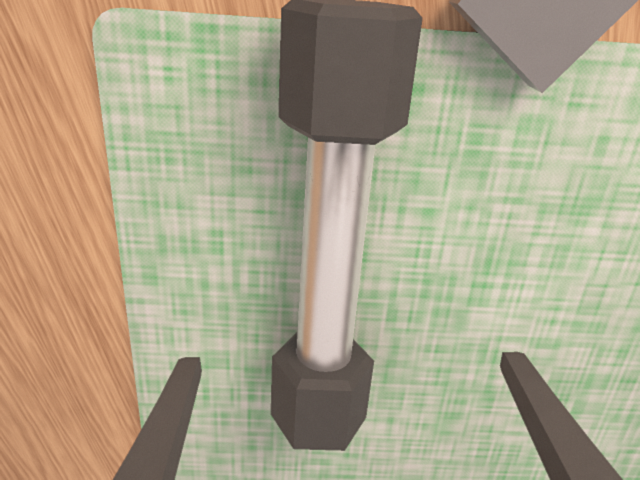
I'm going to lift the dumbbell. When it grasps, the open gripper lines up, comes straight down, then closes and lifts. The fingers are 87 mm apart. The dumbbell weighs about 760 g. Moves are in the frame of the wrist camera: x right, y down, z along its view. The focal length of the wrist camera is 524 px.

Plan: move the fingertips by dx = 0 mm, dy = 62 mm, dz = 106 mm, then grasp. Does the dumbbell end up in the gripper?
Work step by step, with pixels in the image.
Open fingertips: [250, 439] and [427, 435]
Their height above the table: 17 mm
Way in: clear.
Between the pads: nothing. They close 10 mm to the side of it.
Answer: No

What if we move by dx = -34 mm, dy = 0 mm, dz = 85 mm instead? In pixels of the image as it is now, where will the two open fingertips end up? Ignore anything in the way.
[168, 318] and [360, 315]

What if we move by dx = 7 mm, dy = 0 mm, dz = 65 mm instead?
[254, 326] and [464, 323]

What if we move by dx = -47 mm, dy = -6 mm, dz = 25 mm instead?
[77, 327] and [335, 323]

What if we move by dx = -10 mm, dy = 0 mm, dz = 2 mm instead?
[169, 362] and [466, 357]

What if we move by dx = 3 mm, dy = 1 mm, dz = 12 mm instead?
[217, 358] and [495, 353]

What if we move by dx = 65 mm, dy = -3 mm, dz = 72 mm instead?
[392, 316] and [595, 313]
